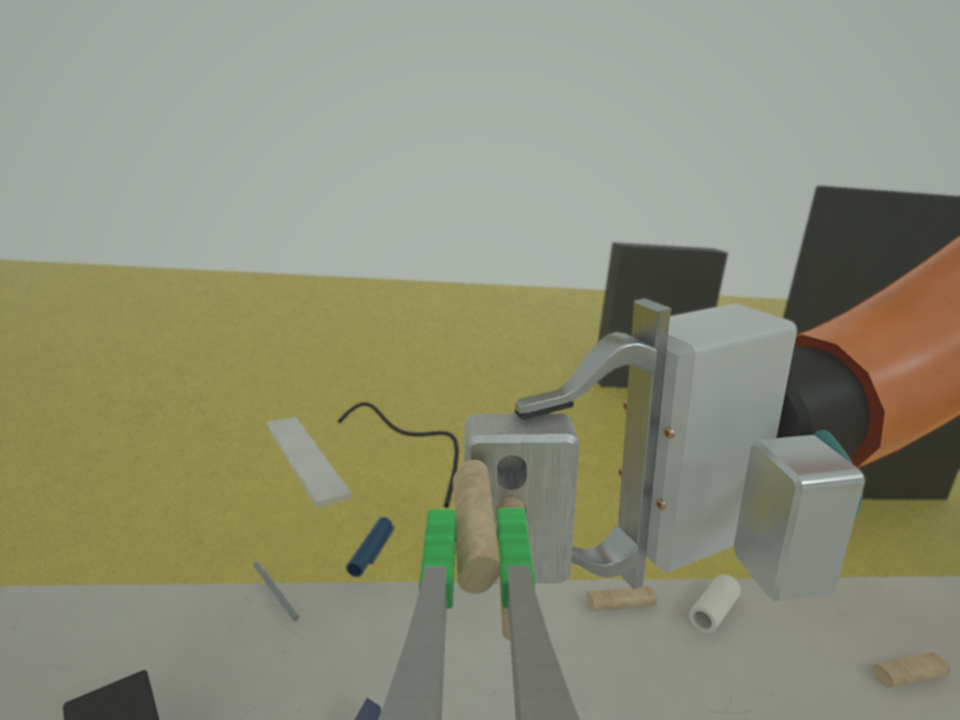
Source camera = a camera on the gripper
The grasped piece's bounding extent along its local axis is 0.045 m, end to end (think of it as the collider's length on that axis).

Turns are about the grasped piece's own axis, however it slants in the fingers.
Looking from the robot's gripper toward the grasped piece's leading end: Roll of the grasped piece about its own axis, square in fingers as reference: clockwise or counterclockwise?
clockwise
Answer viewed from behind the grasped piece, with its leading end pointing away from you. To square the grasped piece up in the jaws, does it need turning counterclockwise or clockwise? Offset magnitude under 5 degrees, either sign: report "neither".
counterclockwise
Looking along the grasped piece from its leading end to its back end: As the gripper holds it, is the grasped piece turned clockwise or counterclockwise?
counterclockwise
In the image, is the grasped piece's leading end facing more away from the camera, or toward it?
away
